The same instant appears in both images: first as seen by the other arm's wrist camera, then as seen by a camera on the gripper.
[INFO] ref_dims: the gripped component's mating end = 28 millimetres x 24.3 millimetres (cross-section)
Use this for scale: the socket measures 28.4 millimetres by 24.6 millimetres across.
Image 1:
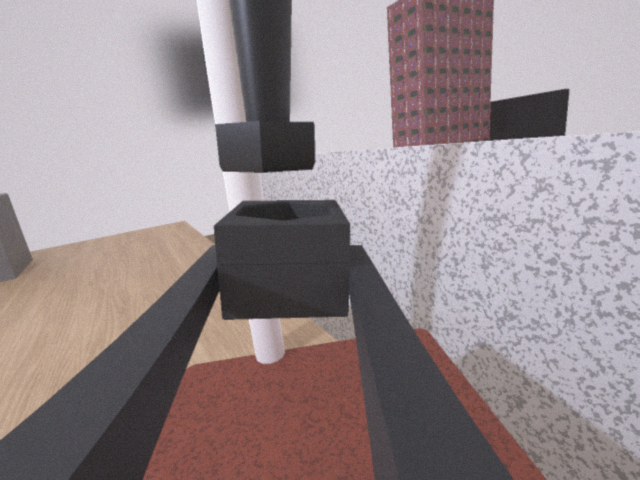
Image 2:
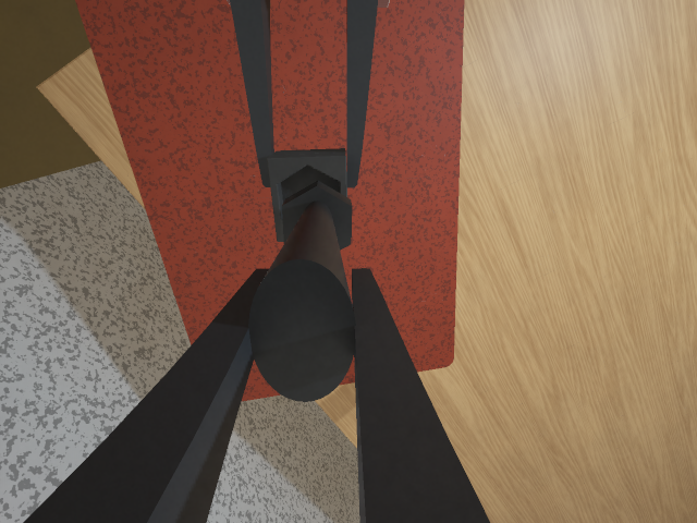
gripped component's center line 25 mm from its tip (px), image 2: [315, 238]
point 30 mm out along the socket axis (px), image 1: [282, 91]
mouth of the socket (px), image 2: [309, 201]
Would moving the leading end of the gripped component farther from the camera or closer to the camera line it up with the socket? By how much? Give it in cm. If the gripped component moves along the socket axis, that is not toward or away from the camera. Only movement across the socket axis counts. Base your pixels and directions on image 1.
0.36 cm closer
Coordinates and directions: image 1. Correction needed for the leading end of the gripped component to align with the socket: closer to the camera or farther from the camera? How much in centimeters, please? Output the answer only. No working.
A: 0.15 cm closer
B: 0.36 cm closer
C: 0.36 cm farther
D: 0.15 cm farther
B
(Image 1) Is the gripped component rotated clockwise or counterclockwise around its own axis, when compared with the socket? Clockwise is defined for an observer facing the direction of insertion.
clockwise
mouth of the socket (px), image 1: [286, 209]
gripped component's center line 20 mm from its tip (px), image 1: [266, 89]
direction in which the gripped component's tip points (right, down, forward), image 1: [0.02, 0.96, 0.28]
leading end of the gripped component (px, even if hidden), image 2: [318, 216]
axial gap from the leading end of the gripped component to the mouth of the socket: 1.07 cm
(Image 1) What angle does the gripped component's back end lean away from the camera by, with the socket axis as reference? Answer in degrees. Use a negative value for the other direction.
-1
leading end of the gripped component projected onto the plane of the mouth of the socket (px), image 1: [273, 207]
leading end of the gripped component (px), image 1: [271, 168]
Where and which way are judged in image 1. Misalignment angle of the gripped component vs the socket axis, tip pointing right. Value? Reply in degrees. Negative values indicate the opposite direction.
1
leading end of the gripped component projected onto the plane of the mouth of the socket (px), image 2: [320, 208]
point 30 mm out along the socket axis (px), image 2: [302, 224]
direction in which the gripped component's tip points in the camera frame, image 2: [-0.04, -0.40, 0.92]
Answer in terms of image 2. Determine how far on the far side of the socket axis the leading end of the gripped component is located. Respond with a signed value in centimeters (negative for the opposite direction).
0.20
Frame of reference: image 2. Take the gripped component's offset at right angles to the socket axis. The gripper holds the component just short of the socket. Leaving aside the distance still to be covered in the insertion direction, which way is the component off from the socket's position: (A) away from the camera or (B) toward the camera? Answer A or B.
A
